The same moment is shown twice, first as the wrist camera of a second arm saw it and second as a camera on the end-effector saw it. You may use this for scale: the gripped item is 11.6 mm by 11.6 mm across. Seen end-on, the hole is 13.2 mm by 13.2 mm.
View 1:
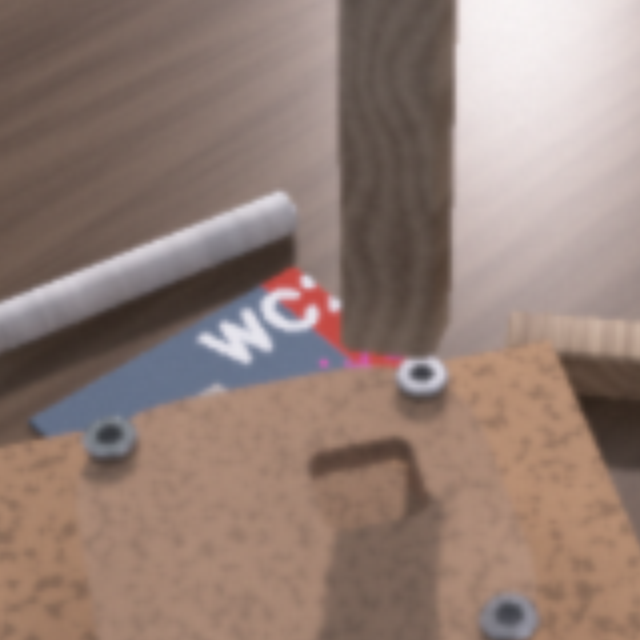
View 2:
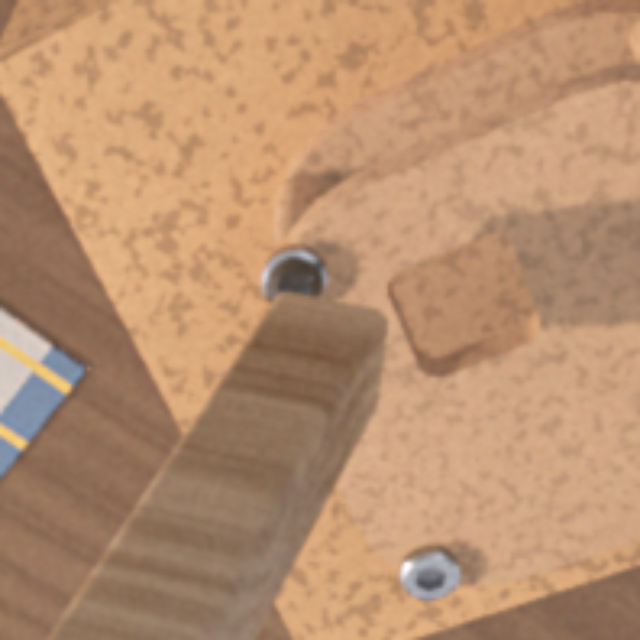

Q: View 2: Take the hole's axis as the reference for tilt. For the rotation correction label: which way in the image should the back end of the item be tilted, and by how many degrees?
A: Right, 16°
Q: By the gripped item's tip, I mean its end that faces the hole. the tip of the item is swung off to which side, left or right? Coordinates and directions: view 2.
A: right
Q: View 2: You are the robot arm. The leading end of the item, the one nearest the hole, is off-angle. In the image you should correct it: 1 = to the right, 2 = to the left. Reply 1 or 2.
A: 2
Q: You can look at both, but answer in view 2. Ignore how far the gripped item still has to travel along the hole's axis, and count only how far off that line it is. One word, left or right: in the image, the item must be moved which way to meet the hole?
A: right
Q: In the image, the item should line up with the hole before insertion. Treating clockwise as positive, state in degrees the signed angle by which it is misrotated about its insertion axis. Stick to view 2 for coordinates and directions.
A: +28°
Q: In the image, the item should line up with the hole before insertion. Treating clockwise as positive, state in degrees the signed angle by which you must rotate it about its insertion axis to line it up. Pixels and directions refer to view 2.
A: -28°
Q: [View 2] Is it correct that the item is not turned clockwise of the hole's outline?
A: No
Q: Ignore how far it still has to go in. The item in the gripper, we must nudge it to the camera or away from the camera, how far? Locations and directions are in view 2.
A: Away from the camera, 3 mm.
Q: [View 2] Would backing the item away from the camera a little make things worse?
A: No
